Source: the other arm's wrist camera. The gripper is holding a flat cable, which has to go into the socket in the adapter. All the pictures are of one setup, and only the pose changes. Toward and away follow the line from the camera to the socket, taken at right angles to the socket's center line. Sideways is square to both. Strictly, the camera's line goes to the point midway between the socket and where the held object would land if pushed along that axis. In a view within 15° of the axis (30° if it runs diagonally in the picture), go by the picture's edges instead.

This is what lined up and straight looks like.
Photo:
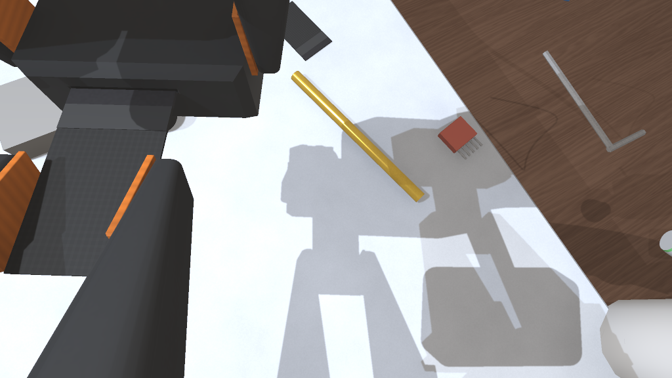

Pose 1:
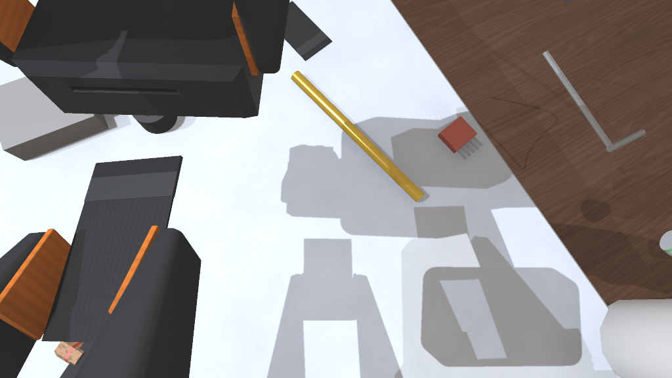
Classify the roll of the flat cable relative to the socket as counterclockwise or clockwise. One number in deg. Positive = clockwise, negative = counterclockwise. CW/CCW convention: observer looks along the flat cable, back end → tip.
-13

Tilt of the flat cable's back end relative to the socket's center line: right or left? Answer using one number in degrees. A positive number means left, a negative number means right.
0

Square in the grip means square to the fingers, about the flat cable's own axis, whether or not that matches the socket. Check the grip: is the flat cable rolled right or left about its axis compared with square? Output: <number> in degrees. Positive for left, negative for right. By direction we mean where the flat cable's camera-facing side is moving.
2

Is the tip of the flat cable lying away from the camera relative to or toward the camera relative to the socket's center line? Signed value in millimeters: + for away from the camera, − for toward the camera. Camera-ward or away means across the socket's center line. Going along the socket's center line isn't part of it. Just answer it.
10.9

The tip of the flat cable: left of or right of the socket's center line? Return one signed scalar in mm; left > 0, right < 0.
-6.5
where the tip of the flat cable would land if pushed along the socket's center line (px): [148, 123]

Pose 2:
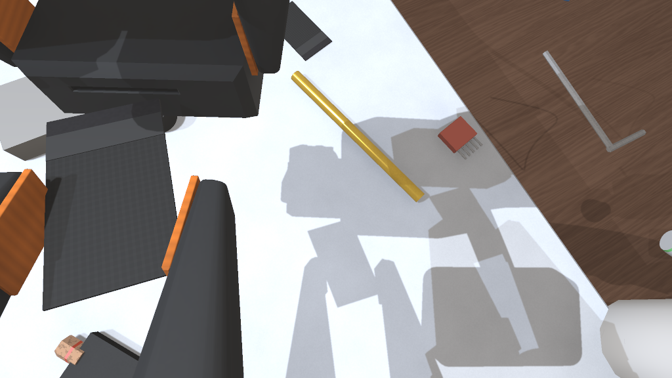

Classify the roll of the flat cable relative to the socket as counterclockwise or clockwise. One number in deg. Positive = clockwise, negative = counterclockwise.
2

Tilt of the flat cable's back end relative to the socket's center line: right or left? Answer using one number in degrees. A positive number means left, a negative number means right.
-14

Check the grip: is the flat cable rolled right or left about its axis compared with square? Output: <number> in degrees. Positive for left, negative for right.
1

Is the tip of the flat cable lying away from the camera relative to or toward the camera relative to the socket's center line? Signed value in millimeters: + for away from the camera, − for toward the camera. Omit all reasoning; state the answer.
2.2

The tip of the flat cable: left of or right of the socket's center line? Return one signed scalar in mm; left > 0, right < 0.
2.3
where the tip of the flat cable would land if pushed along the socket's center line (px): [111, 91]

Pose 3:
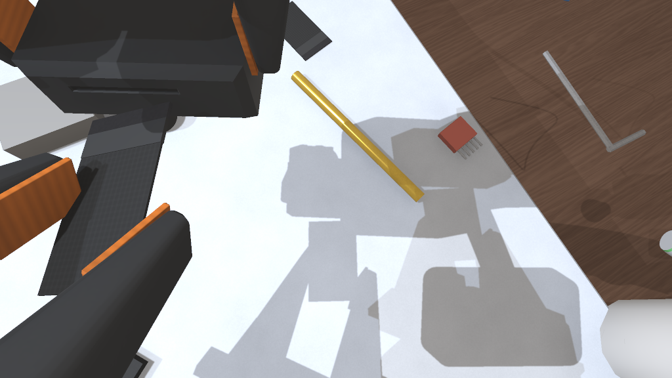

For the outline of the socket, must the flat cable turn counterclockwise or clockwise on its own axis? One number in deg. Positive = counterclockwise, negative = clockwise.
-21

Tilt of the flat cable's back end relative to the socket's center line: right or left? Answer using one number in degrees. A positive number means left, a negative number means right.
0

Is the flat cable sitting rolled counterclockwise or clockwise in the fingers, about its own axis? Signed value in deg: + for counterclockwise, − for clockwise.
19

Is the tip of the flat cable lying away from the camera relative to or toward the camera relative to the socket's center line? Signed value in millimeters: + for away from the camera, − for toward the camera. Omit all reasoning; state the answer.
4.1

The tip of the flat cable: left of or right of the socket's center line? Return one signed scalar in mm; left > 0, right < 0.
-2.5
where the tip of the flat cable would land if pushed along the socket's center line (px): [133, 103]

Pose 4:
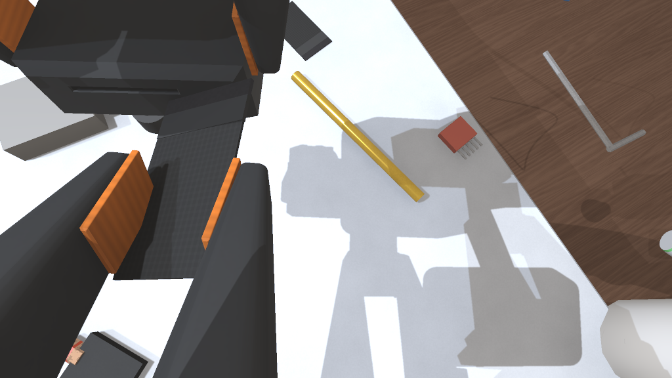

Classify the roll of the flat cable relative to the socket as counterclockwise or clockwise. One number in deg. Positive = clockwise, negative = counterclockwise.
-26

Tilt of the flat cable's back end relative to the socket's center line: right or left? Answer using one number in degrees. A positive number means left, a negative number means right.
3

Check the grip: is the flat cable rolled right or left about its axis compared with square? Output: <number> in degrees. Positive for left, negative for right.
26

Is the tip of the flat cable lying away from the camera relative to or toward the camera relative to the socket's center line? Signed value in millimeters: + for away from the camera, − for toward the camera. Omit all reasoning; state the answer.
-10.1

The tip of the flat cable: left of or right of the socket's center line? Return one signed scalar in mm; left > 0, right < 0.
-16.1
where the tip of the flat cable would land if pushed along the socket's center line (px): [209, 88]

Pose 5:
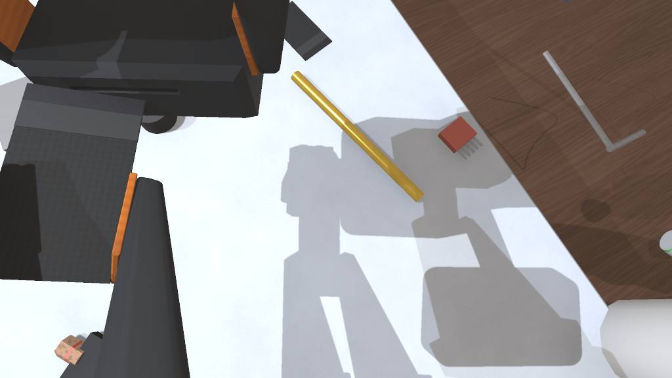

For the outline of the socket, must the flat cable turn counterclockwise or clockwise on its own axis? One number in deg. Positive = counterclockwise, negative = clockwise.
16

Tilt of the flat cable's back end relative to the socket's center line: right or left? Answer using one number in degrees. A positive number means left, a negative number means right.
-4

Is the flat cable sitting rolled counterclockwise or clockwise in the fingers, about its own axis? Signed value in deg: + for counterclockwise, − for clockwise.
9

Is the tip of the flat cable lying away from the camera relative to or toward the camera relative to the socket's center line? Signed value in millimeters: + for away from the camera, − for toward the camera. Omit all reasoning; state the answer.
4.9

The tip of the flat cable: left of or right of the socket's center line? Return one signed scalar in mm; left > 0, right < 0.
6.2
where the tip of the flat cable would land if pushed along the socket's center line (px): [89, 90]

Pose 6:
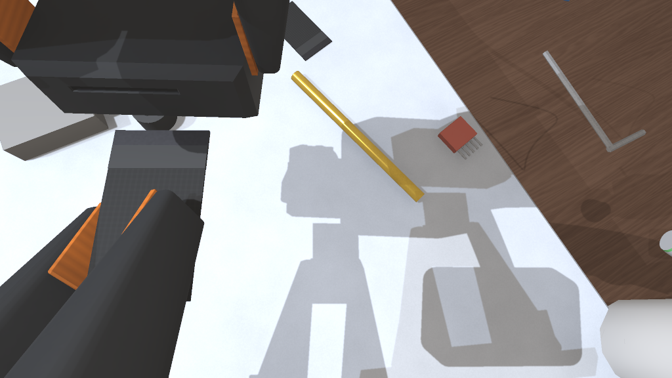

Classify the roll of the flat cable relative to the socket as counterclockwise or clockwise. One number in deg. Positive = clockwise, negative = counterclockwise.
0

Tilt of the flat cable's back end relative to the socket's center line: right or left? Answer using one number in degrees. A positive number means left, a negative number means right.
-4

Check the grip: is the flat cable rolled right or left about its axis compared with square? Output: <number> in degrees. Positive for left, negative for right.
-29

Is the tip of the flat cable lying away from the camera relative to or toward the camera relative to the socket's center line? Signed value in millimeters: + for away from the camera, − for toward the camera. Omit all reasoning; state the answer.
9.2

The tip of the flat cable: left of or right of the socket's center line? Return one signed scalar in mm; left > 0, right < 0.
-9.8
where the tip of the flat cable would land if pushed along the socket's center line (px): [164, 124]

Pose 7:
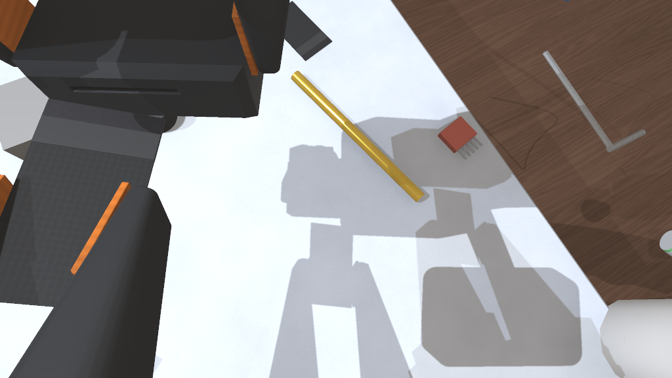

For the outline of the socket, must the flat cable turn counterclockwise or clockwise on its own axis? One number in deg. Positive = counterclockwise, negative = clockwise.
13

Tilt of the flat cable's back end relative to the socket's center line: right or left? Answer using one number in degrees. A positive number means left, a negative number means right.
1

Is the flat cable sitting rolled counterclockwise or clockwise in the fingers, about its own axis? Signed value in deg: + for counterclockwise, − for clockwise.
-13

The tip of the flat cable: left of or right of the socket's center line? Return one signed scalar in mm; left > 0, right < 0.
1.7
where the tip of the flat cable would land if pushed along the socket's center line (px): [115, 89]
